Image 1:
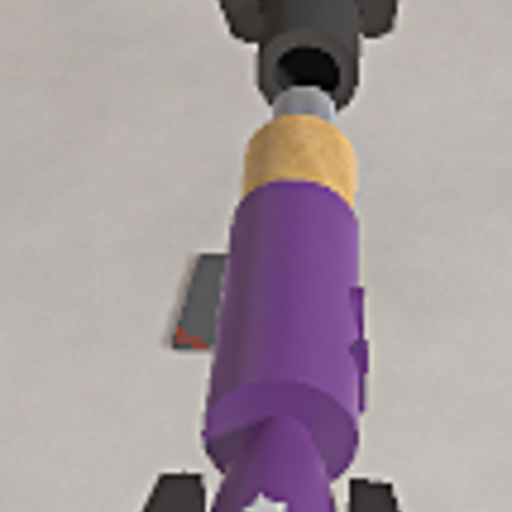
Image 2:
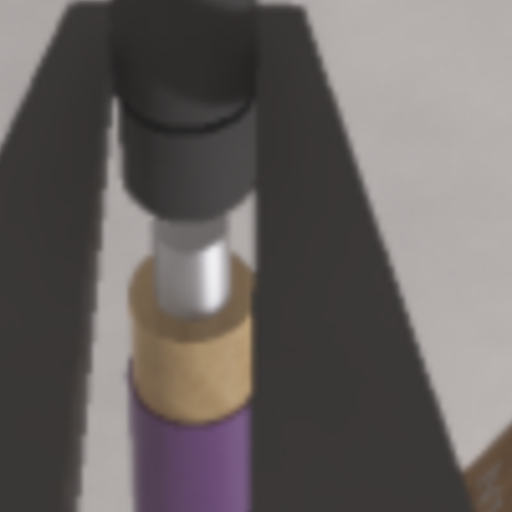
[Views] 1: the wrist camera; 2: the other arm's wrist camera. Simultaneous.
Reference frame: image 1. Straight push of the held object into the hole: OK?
Yes. It's lined up and straight, so push it straight in.
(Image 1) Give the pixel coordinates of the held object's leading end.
(304, 111)
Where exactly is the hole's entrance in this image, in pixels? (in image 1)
(307, 75)
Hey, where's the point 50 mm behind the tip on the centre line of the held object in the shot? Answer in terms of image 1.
(279, 451)
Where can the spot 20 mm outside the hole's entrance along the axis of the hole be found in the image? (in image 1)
(297, 190)
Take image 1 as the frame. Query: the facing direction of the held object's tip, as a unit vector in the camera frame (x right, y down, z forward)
[0.01, -0.73, 0.68]
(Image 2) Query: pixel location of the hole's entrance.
(189, 171)
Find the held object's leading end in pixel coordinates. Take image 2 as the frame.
(190, 223)
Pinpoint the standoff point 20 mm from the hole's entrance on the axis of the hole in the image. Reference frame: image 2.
(193, 326)
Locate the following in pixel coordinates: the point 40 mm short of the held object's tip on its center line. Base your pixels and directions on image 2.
(199, 494)
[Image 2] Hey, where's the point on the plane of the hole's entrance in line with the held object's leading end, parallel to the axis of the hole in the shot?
(189, 170)
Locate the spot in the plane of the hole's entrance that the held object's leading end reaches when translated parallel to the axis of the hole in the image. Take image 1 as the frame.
(307, 76)
